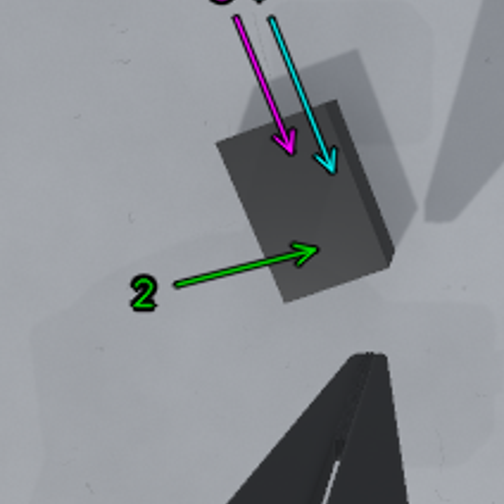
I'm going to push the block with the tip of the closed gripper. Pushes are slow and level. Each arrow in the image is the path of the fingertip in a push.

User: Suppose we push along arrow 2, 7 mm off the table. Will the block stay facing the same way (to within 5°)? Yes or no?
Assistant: No
